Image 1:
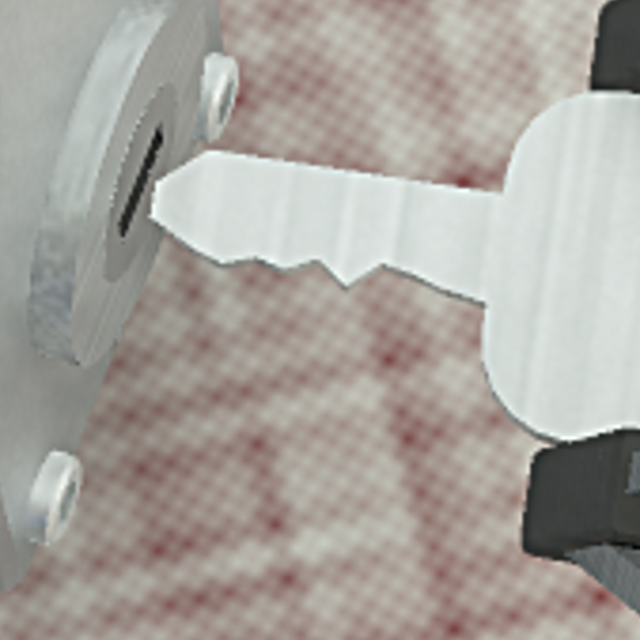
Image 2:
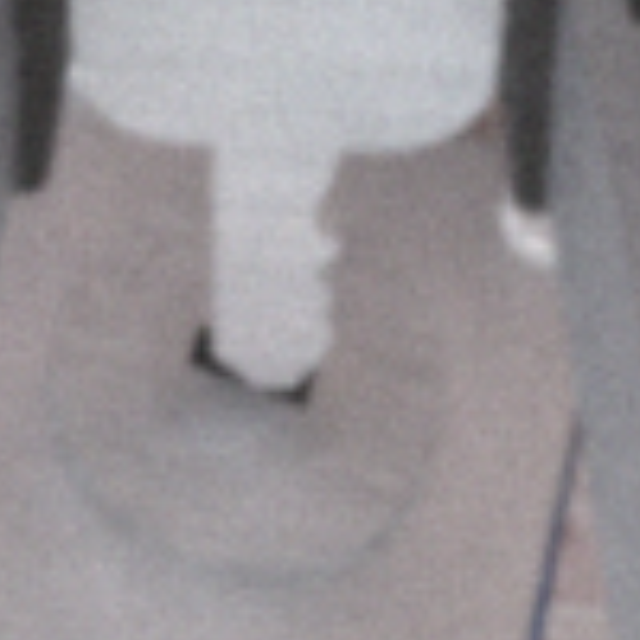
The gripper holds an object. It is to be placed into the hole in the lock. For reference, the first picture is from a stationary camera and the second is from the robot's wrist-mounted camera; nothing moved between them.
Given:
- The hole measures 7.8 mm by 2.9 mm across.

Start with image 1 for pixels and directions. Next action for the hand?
Tilt the object's back end 7.6° down in the image and 6.9° toward the camera, pivoting on its tip. Roll it 14.3° clockwise, as seen from its back end. Shift the object 1.0 mm up in the image and 1.0 mm away from the camera. Then slide it straight in.
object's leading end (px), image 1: [154, 203]
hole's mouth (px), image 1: [140, 182]
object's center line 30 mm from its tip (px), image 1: [616, 273]
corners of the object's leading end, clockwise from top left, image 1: [156, 182], [158, 189], [152, 223], [150, 216]
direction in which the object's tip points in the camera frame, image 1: [-0.99, -0.15, 0.02]
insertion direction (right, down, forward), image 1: [-0.95, -0.27, 0.15]
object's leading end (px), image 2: [274, 368]
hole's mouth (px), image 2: [252, 365]
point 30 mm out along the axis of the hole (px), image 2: [341, 74]
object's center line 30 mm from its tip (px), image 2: [285, 23]
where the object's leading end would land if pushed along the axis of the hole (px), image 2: [270, 381]
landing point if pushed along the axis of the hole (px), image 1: [132, 196]
